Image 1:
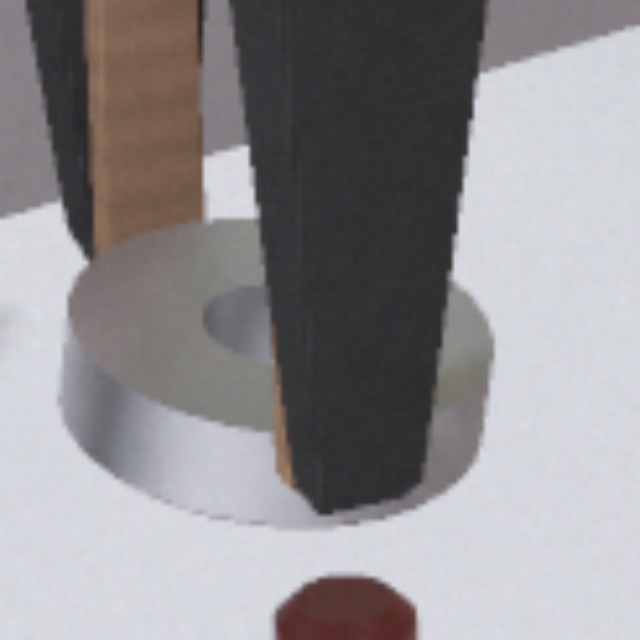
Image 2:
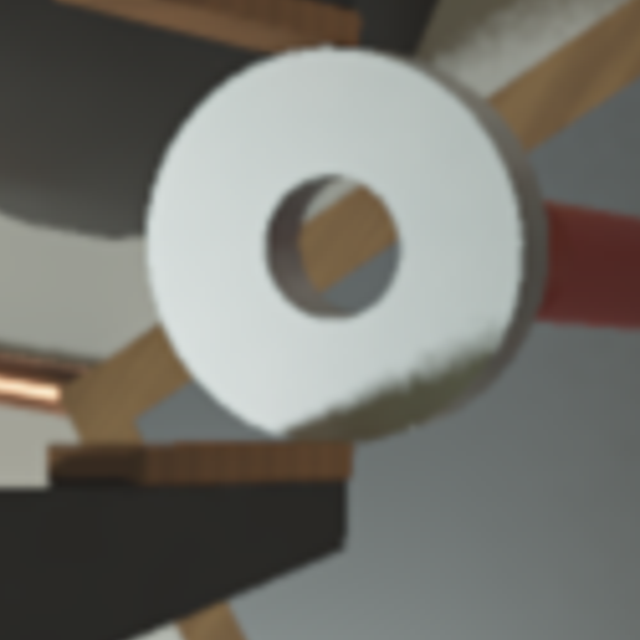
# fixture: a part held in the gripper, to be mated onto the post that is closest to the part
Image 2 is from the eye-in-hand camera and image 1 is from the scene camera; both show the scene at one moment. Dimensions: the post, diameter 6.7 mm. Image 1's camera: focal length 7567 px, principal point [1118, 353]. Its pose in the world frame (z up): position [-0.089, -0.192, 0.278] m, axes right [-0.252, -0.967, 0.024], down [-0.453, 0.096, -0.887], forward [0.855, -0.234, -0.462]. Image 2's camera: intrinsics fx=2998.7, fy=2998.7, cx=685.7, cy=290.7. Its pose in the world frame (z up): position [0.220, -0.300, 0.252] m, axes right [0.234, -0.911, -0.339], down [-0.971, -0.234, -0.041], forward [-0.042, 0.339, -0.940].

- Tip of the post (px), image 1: [344, 598]

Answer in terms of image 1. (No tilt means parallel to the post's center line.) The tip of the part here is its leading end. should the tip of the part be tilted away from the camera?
no

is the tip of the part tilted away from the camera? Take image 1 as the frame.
yes
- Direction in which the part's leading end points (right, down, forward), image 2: [0.24, -0.06, 0.97]
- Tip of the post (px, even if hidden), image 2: [507, 256]
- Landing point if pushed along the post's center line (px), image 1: [276, 612]

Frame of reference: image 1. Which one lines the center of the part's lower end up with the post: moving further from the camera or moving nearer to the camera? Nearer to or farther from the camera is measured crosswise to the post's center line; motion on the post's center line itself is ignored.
Further

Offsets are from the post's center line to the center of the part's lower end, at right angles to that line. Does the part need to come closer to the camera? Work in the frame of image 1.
No.
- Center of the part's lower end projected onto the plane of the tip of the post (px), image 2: [449, 254]
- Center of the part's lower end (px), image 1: [270, 419]

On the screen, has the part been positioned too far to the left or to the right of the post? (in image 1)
It has been positioned too far to the left.

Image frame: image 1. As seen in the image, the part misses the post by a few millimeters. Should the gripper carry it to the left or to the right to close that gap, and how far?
To the right, 3 mm
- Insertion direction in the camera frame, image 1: [-0.02, 0.89, 0.46]
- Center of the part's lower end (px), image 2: [366, 243]

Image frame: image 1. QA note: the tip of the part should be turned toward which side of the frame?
Right

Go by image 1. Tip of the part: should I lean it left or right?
Right.

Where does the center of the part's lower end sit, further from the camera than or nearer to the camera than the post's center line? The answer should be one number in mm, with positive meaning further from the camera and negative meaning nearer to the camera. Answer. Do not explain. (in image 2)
+3
